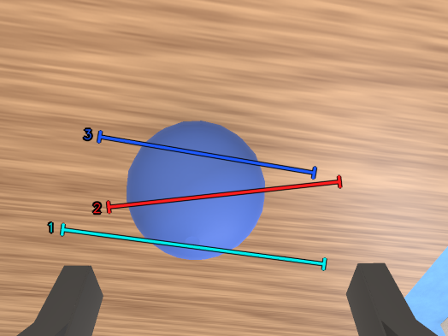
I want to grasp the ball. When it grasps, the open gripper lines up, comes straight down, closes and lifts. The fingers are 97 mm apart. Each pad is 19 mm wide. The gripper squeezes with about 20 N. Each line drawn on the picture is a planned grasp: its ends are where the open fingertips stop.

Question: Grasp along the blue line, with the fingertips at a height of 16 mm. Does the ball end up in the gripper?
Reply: Yes.
